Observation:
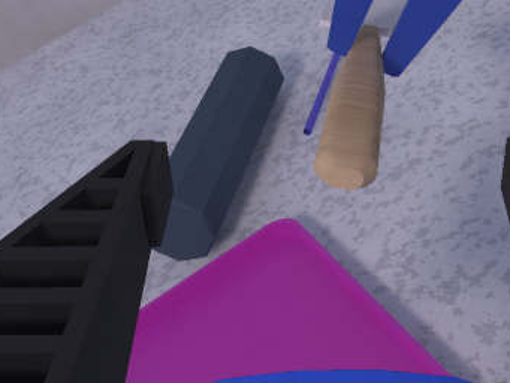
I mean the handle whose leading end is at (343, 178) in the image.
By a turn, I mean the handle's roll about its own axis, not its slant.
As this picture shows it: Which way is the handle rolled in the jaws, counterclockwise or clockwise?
counterclockwise
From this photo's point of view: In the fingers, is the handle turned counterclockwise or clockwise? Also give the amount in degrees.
16° counterclockwise
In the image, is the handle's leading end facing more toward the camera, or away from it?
toward
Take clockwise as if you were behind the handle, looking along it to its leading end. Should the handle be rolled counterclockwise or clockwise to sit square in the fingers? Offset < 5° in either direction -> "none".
counterclockwise
